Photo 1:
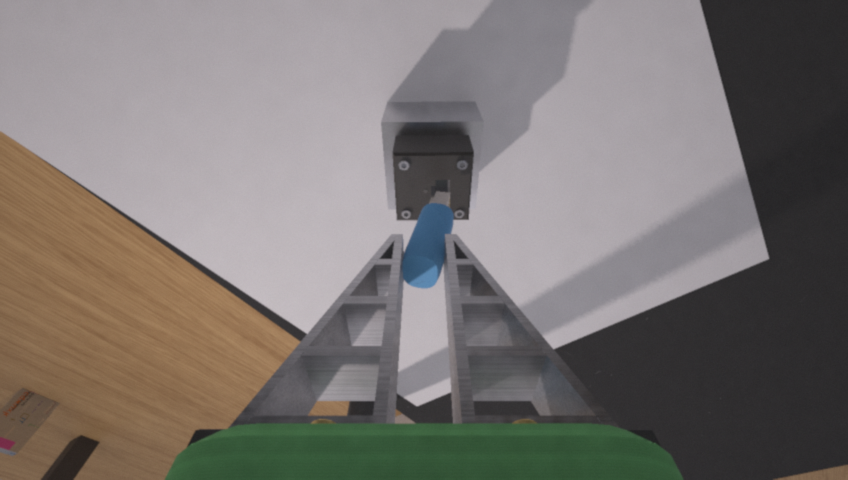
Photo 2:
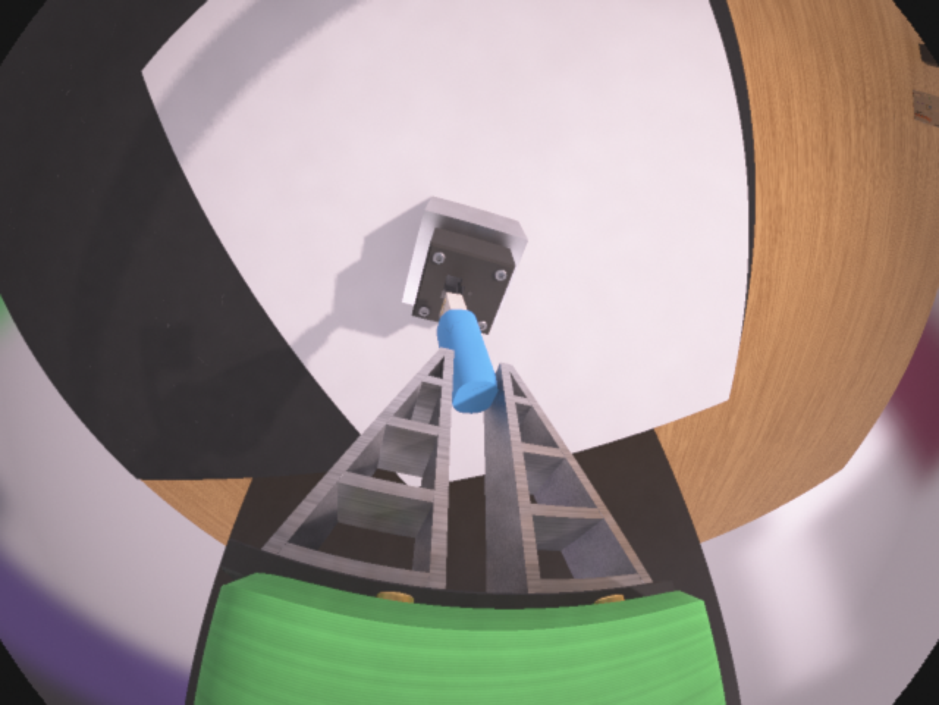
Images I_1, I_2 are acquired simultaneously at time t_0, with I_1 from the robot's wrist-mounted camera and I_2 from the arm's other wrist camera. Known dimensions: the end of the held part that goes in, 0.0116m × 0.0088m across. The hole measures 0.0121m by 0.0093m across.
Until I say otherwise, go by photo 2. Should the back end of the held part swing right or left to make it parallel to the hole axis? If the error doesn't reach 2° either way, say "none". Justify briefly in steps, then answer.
Tip at (450, 305)
50 mm back along its center line: (473, 393)
If it were straight, that would be at (442, 385)
The difference has a component of 32.2 px right
At about 3.28 px/mm, that's 32.2 / 3.28 = 9.8 mm
Its back end leans asin(9.8 / 50) = 11° that way, so its tip points left
Answer: left

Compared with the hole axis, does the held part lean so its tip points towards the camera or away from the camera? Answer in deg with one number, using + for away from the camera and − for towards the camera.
-3

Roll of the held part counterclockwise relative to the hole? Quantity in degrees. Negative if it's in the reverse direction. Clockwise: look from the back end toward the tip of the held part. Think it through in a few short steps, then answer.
Across its tip, its midline runs from (440, 303) to (460, 306)
Matched to the hole, that would run from (440, 303) to (460, 306)
So it's rolled about 0°
Answer: 0

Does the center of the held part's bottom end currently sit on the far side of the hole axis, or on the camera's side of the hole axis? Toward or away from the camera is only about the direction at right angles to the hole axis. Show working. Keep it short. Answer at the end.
Photo 2: tip at (450, 305), hole at (451, 288)
Photo 1: tip at (442, 202), hole at (442, 190)
Let g be the gap along the axis, d the offset away from photo 2's camera, and s the offset to the right in photo 2
s ≈ 0.2 mm
In photo 2 it looks 6.9 mm out along the axis: 0.44 g + 0.9 d = 6.9
In photo 1 it looks 5.6 mm out along the axis: 0.48 g - 0.88 d + 0.07 s = 5.6
Solving: g = 13.5 mm, d = 1.0 mm
Answer: far side

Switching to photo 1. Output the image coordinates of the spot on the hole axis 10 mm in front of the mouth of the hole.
(443, 200)

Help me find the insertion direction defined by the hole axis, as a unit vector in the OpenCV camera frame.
[0.00, -0.59, 0.81]

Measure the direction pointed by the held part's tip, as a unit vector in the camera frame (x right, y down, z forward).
[0.20, -0.56, 0.80]

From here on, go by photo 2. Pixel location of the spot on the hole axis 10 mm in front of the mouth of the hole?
(450, 298)

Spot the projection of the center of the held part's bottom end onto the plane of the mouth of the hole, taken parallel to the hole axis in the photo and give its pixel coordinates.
(451, 290)

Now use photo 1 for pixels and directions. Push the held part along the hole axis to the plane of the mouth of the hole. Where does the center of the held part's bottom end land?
(441, 189)
